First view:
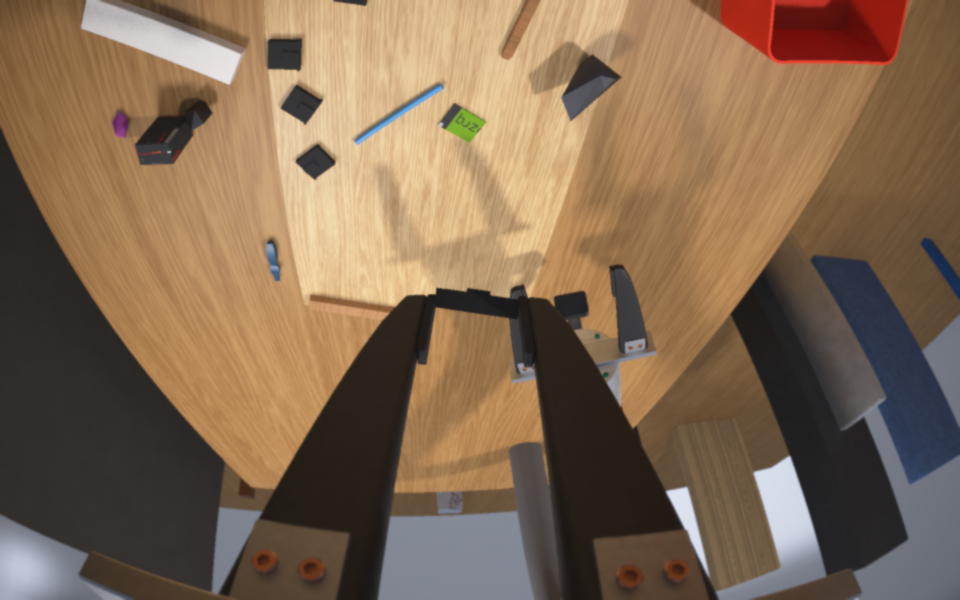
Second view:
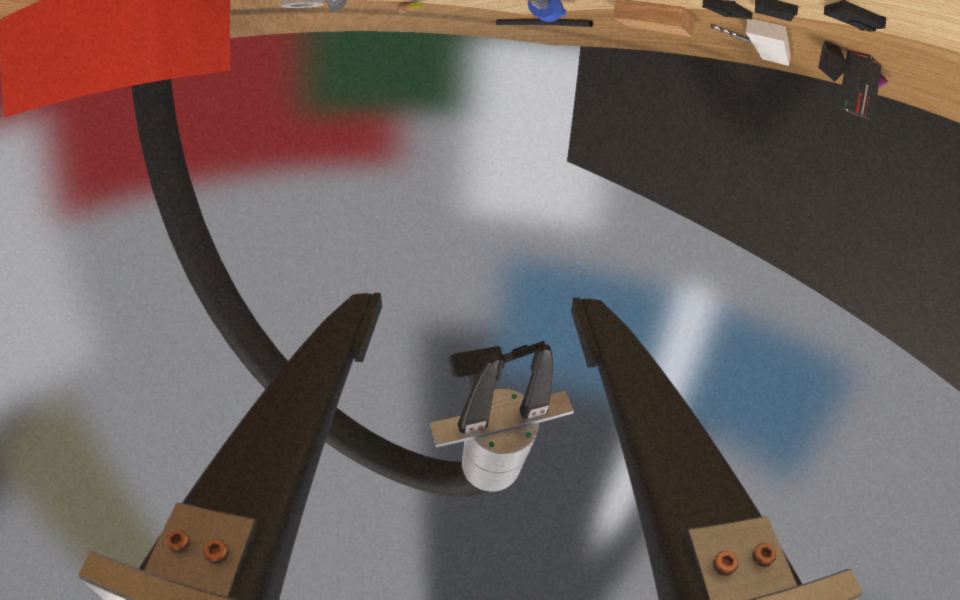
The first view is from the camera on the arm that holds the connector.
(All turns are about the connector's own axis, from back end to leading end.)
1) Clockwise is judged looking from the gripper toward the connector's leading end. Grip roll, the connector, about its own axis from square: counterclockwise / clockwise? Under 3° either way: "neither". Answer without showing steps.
Clockwise
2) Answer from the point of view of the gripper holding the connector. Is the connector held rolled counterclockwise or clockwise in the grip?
Clockwise
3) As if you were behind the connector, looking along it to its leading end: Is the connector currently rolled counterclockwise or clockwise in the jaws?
Clockwise
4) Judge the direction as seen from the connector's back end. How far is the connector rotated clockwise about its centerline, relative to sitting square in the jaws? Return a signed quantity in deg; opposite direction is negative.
7
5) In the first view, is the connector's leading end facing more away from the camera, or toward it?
Away
